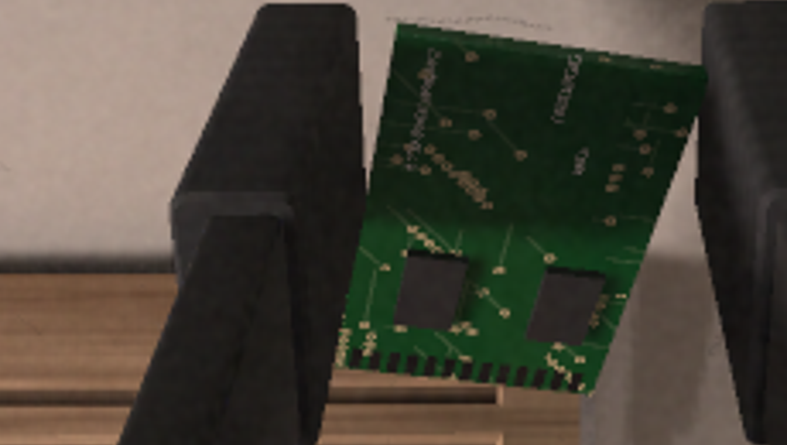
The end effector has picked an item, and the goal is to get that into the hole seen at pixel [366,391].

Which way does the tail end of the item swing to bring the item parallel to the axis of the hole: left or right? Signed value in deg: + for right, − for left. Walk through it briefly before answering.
Tip at (465, 376)
30 mm back along its center line: (515, 193)
If it were straight, that would be at (455, 188)
The difference has a component of 59.4 px right
At about 10.35 px/mm, that's 59.4 / 10.35 = 5.7 mm
Its tail end leans asin(5.7 / 30) = 11° that way, so its tip points left
=> -11
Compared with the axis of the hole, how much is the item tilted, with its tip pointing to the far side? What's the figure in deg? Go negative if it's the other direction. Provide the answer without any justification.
2
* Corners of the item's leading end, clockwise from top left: (337, 355), (590, 383), (591, 396), (335, 368)
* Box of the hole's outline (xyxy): [233, 382, 497, 401]
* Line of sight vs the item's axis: 35°
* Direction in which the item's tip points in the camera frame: [-0.20, 0.78, 0.59]
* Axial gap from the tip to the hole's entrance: 2.9 mm
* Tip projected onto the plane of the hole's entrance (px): (466, 391)
